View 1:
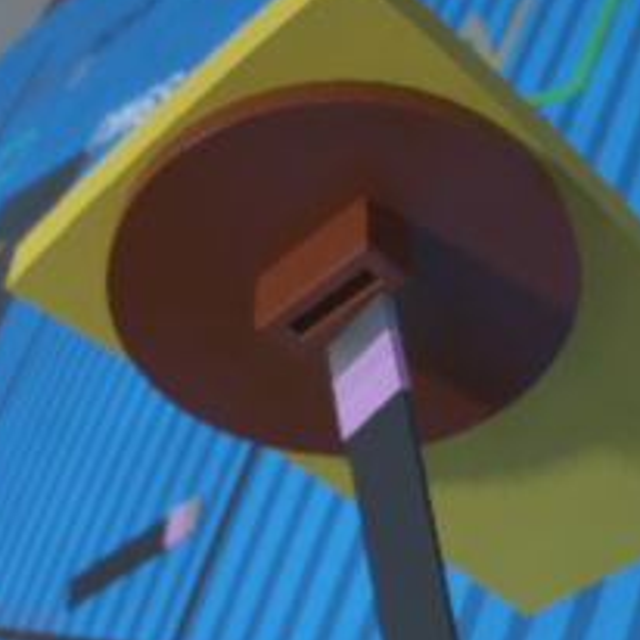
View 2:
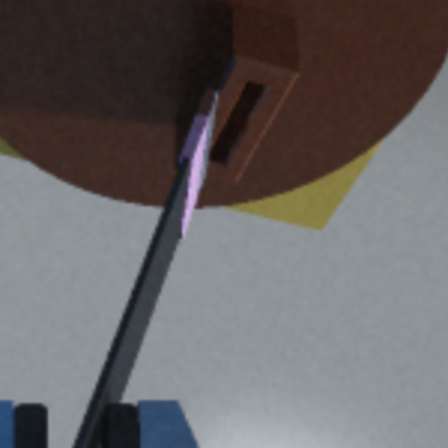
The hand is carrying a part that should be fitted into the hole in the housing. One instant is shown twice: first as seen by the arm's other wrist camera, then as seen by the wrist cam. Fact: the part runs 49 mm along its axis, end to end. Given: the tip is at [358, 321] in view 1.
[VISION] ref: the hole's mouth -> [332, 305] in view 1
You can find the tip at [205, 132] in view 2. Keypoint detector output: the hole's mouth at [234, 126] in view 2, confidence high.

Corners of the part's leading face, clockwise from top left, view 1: [380, 292], [391, 294], [337, 349], [327, 347]
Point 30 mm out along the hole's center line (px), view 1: [330, 573]
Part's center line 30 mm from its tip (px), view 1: [416, 631]
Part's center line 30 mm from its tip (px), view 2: [120, 362]
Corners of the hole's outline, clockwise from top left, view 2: [247, 83], [266, 88], [223, 166], [205, 162]
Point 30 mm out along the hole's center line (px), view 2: [244, 400]
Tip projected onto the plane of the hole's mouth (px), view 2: [205, 125]
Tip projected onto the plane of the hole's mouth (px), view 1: [358, 315]

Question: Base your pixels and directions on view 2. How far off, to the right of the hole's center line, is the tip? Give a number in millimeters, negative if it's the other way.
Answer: -2.6

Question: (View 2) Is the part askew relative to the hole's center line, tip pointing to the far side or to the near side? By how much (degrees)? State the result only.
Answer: Far side, 9.4°

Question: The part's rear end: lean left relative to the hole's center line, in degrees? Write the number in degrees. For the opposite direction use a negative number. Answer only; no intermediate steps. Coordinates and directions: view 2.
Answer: +12.8

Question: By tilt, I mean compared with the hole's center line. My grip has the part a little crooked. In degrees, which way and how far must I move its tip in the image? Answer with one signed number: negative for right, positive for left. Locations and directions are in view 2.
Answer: 12.8°

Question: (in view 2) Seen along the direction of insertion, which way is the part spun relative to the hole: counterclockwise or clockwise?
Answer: It's spun counterclockwise.

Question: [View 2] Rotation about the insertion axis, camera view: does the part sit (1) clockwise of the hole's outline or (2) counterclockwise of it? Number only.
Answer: 2
